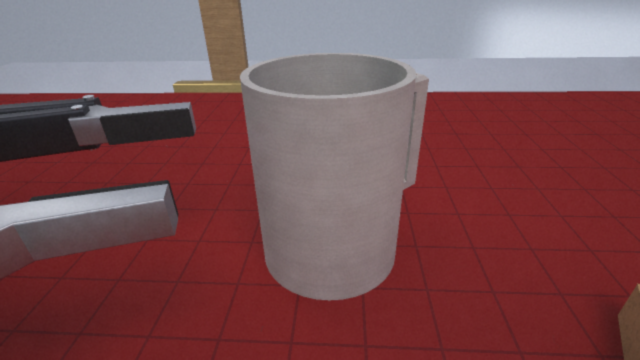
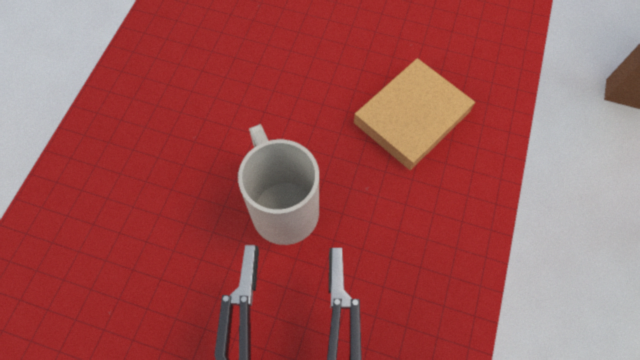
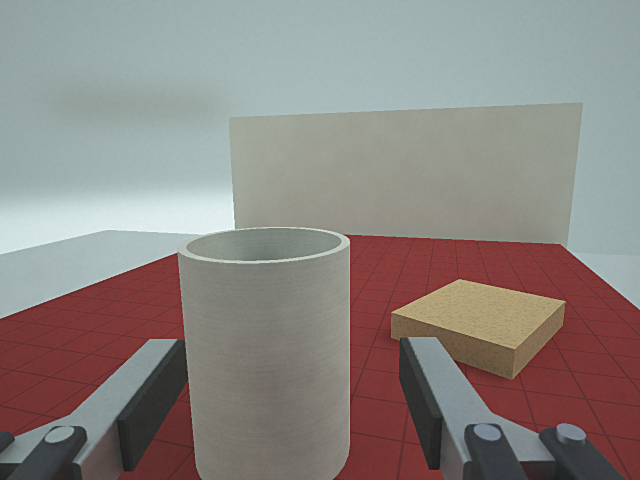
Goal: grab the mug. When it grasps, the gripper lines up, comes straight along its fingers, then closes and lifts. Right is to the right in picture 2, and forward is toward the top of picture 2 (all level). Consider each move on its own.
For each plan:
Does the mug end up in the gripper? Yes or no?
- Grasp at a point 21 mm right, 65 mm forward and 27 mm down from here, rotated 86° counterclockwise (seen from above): No
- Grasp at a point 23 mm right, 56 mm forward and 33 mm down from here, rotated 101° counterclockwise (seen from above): No
